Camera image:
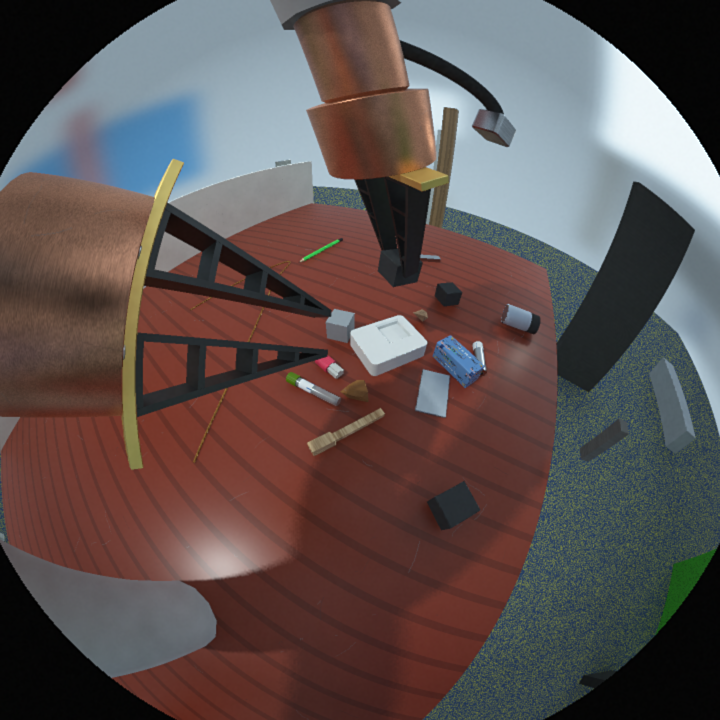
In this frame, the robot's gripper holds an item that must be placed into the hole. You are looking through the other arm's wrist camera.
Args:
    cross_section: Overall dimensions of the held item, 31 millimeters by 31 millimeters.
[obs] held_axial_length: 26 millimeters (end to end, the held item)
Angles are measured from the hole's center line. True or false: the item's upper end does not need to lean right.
true

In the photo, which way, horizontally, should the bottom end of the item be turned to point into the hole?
Right

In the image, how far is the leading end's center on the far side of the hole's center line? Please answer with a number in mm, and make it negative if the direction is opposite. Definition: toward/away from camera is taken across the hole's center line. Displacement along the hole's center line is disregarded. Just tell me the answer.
-1.8

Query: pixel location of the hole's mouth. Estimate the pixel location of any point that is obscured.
x=394, y=330

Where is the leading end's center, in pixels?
x=397, y=277

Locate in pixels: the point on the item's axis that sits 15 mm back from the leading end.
x=399, y=265

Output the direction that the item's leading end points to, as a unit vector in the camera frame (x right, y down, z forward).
[-0.09, 0.60, 0.79]

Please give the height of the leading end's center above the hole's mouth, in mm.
77.0 mm

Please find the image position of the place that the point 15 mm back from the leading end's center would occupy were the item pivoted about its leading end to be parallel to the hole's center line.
x=398, y=264

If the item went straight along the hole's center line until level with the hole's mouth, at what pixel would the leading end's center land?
x=390, y=330
